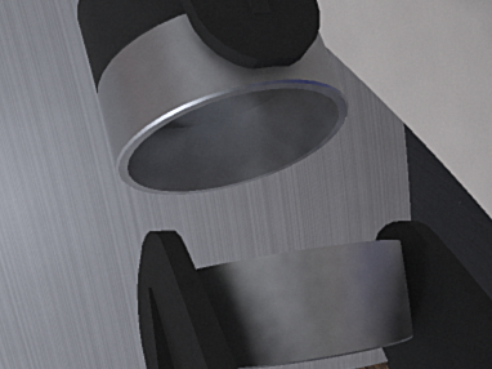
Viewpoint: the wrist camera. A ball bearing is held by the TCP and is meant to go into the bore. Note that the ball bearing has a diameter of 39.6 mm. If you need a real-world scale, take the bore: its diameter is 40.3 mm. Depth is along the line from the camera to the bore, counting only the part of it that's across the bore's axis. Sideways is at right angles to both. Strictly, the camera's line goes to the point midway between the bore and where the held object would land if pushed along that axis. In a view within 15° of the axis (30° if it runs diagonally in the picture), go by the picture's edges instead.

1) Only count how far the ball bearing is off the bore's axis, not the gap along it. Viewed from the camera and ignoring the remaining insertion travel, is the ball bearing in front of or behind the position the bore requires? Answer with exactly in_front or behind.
in_front
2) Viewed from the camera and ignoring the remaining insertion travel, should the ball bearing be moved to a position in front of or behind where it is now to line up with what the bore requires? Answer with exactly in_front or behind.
behind
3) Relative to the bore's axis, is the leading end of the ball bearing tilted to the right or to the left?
right
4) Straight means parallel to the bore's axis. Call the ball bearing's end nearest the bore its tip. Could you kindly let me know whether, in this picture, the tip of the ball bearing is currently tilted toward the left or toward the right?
The tip is tilted toward the right.
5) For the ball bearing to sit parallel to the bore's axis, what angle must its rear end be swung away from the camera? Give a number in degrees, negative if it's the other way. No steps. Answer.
-8
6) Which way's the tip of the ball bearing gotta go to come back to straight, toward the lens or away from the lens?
Away
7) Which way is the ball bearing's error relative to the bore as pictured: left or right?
Right
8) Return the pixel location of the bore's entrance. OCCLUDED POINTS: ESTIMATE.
(234, 146)
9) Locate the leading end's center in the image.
(280, 262)
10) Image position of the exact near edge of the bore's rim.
(219, 100)
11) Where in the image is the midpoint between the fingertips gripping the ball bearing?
(272, 253)
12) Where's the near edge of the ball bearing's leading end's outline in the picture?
(277, 253)
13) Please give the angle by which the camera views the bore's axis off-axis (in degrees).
68
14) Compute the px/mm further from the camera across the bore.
2.1
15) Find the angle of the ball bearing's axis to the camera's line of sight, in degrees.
86
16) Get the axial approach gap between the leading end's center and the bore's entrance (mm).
24.1
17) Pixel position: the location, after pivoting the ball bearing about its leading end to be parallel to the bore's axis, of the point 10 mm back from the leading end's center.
(295, 323)
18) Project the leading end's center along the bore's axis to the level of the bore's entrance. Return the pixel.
(240, 127)
